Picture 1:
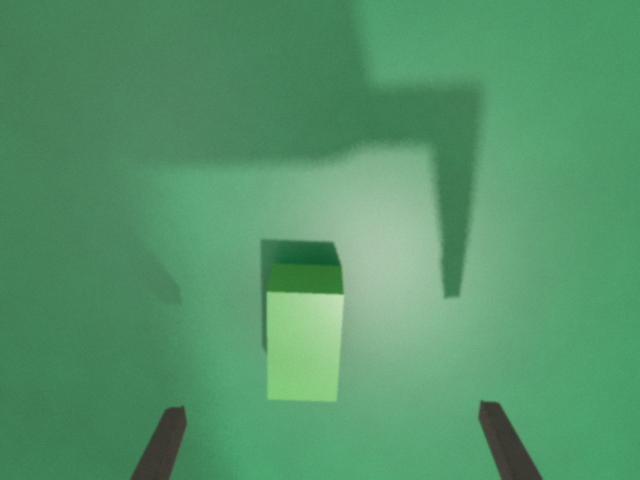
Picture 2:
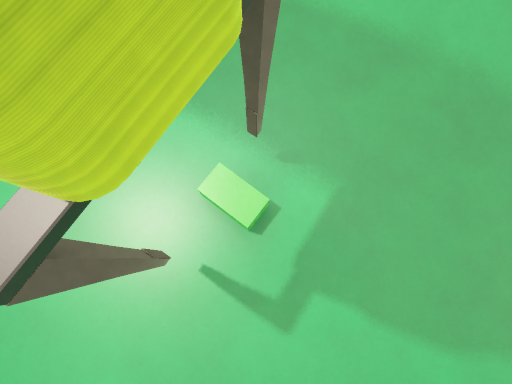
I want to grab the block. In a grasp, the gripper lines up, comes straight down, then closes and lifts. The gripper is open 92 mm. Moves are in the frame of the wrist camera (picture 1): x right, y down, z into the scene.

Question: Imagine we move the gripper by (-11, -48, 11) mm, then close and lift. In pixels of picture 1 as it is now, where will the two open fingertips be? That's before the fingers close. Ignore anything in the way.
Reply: (160, 260) and (434, 254)

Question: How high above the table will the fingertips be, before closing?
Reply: 11 mm

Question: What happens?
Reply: The fingers miss it, and close on air.

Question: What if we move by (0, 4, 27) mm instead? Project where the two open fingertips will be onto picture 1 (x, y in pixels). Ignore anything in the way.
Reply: (205, 399) and (455, 394)

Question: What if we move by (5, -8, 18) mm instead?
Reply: (214, 374) and (478, 368)

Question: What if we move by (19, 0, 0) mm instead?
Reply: (244, 414) and (538, 409)

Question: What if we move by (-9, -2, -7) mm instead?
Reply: (148, 414) and (454, 409)
